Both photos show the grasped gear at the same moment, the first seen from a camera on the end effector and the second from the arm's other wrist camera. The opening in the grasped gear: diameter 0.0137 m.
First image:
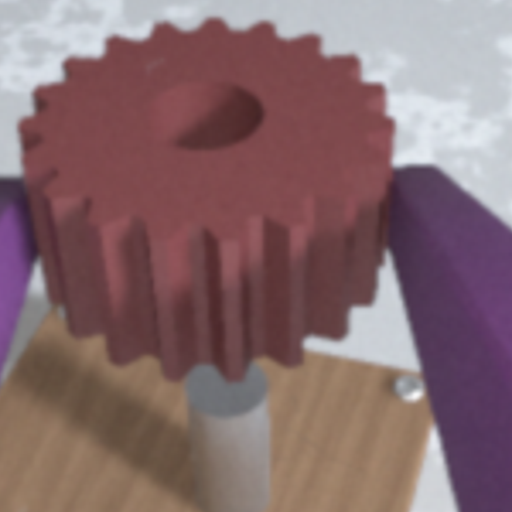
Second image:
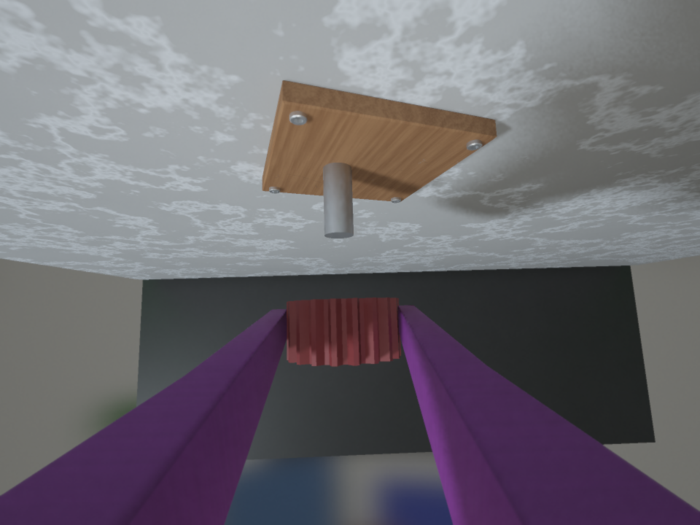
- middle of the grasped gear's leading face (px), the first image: (213, 253)
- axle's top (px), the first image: (226, 385)
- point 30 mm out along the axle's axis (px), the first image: (217, 233)
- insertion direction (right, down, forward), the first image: [0.03, 0.85, 0.53]
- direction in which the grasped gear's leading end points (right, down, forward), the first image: [0.03, 0.85, 0.53]
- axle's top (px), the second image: (339, 235)
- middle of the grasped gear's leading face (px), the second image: (342, 300)
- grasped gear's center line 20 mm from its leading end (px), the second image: (344, 351)
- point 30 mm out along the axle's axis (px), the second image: (341, 309)
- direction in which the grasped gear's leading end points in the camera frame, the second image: [-0.03, -0.99, 0.13]
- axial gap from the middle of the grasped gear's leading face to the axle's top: 26.4 mm
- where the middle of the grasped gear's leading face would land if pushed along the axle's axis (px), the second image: (340, 235)
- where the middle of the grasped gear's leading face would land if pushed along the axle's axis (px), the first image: (221, 384)
